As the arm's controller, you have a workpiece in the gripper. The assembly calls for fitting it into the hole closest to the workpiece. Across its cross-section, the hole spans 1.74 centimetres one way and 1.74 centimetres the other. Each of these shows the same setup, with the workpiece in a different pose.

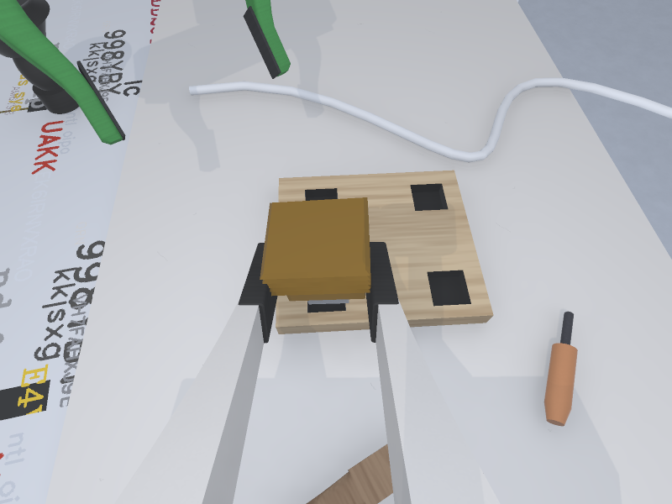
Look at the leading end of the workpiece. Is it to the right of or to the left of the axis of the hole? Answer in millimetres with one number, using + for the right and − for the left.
2

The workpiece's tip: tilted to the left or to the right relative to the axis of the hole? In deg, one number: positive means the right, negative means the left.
6

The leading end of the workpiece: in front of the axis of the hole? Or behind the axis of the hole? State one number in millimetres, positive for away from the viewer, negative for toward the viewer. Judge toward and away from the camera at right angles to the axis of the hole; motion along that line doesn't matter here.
-2

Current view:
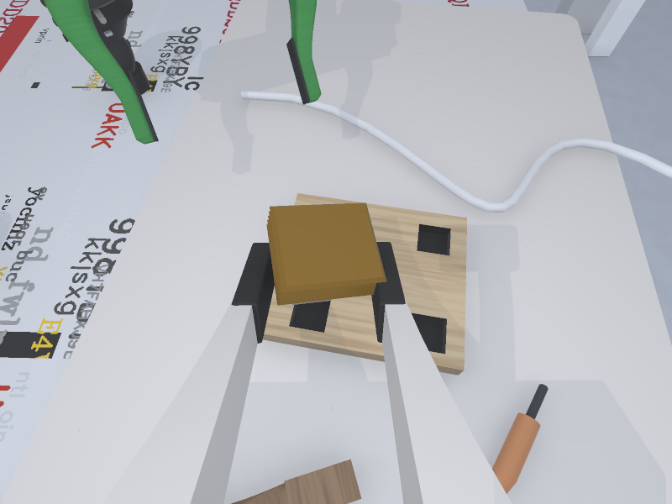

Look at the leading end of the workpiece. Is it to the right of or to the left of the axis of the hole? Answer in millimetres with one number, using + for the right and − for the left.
1

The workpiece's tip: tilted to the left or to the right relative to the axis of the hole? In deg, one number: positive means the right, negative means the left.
-13

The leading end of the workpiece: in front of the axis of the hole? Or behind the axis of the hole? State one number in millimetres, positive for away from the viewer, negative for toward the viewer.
3

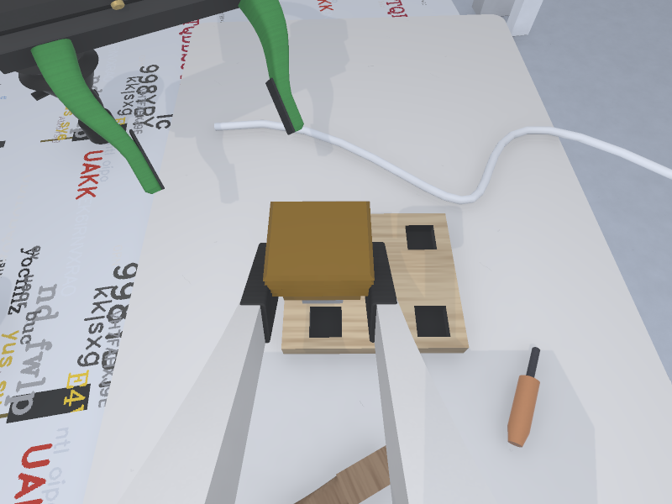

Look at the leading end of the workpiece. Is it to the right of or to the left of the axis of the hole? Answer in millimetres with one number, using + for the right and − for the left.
0

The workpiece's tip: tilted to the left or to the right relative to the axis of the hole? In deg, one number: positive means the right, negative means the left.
0

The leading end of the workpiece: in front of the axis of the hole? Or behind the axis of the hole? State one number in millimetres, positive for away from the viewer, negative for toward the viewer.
0

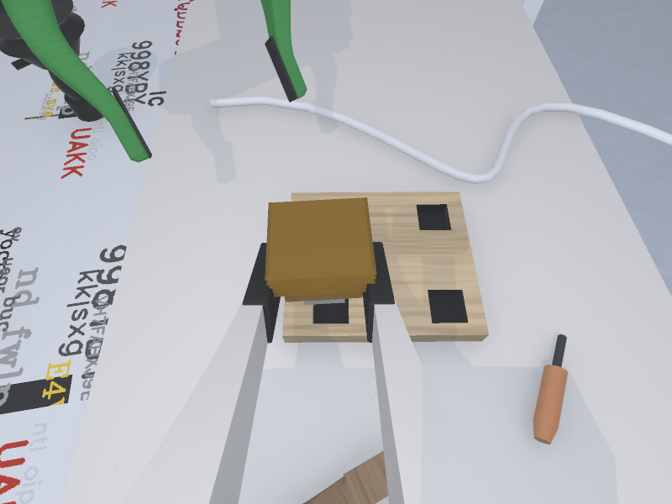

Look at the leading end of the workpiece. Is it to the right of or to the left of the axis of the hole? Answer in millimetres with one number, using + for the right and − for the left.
-3

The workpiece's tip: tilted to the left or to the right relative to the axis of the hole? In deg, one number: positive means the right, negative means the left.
1

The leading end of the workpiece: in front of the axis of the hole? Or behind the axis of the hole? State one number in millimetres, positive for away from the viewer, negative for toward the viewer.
0
